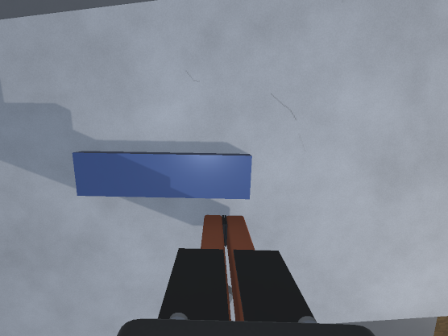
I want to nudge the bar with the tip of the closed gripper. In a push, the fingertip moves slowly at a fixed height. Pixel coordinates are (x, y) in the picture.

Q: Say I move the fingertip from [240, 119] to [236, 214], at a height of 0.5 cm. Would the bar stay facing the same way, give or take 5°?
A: No
